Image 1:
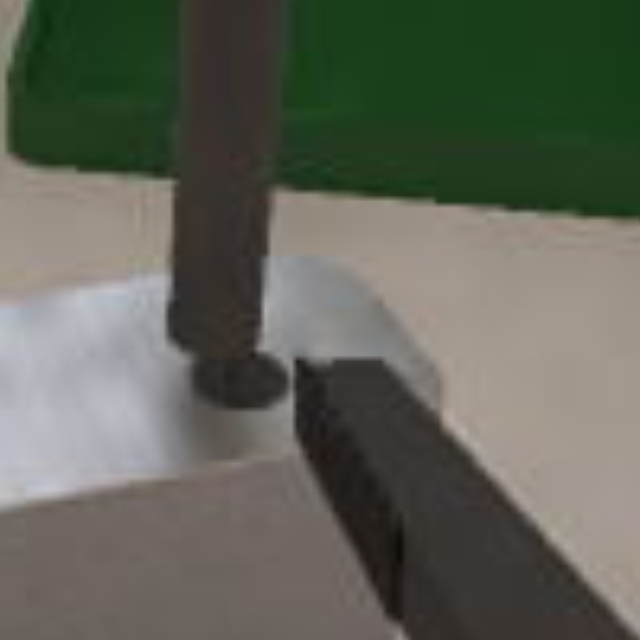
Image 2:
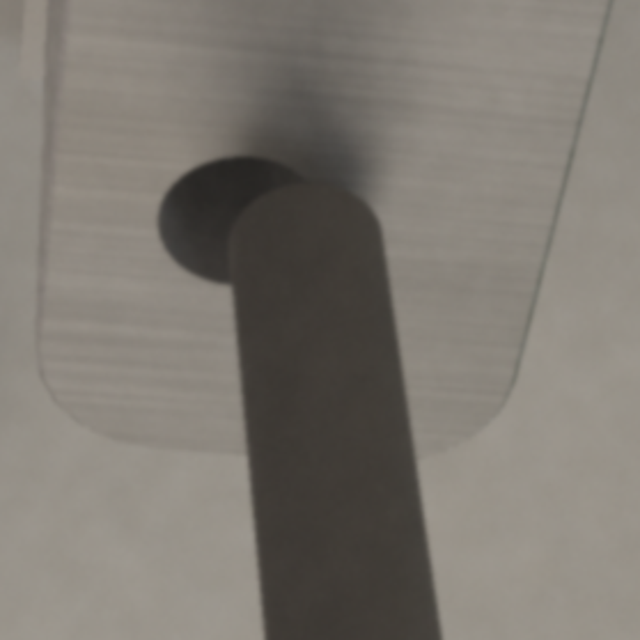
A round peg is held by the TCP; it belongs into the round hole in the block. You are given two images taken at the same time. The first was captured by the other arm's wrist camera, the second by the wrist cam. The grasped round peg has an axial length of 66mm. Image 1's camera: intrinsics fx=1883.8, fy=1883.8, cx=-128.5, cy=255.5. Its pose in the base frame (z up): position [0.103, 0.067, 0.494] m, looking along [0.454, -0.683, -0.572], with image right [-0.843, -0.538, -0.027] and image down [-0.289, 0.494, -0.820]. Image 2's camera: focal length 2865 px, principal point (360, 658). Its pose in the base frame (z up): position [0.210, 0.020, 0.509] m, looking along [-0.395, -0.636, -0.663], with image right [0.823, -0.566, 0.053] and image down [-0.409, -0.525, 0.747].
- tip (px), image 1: (213, 332)
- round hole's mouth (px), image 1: (239, 378)
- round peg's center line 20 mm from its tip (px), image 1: (226, 146)
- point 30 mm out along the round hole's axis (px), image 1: (269, 99)
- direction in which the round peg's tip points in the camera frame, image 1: [0.04, 0.84, 0.54]
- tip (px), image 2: (305, 244)
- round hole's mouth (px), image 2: (240, 222)
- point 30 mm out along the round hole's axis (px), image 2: (256, 613)
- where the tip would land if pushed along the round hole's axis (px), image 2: (303, 207)
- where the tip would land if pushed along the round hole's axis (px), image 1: (210, 359)
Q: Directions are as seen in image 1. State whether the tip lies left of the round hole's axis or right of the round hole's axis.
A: left
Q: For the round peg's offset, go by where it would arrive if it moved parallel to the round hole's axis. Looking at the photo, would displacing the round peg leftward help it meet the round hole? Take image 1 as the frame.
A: No
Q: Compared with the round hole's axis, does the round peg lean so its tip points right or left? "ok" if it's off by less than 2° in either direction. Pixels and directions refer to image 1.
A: ok
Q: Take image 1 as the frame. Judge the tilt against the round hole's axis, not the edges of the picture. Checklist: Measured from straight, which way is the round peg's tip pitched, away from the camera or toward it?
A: The tip is pitched 2° toward the camera.
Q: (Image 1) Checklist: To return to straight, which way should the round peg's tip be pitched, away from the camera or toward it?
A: The tip should be pitched 2° away from the camera.
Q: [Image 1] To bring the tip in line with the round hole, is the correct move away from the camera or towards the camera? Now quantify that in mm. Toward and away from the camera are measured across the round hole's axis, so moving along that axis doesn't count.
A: 2.4 mm towards
